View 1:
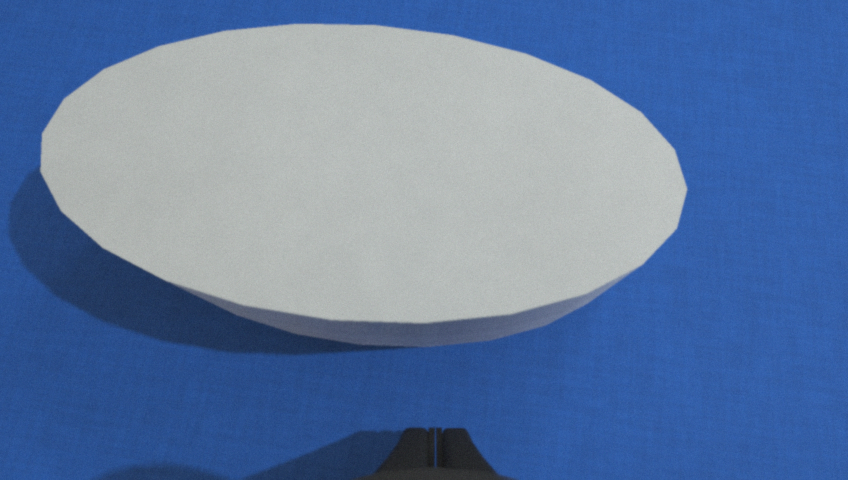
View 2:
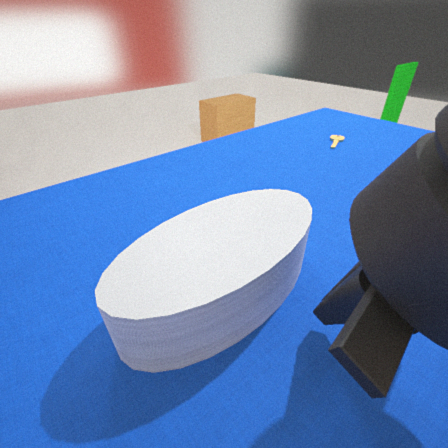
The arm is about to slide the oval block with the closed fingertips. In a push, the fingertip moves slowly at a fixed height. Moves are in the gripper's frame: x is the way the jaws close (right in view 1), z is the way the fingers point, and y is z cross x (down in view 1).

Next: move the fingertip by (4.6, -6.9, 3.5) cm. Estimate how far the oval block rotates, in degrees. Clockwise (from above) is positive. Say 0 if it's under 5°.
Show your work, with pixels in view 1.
The push goes from (435, 444) to (601, 146).
In view 1, it goes mostly up.
The center of mass is at (367, 197). Projected to the push's height, it's at (370, 207).
The push's line passes right of the center of mass.
Pushing up, right of the center of mass, turns it counterclockwise.
Answer: -32
